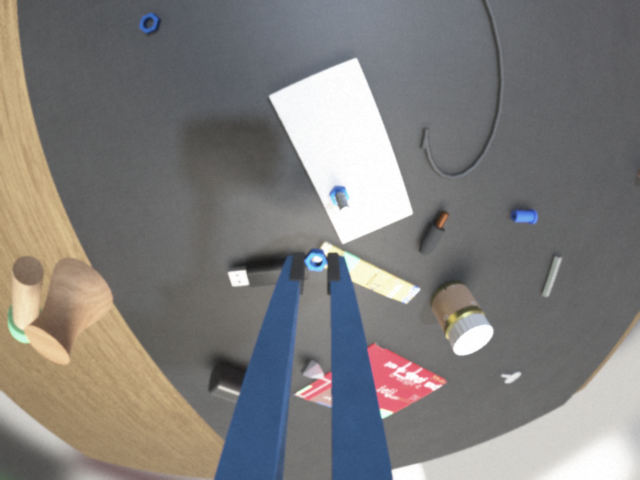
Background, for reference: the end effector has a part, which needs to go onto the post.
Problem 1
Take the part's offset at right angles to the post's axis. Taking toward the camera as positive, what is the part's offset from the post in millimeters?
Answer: -18.7 mm
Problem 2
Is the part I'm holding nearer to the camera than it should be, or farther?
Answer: It's farther than it should be.
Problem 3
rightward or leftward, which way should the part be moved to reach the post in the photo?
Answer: rightward
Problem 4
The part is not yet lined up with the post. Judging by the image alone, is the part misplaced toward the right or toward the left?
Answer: Toward the left
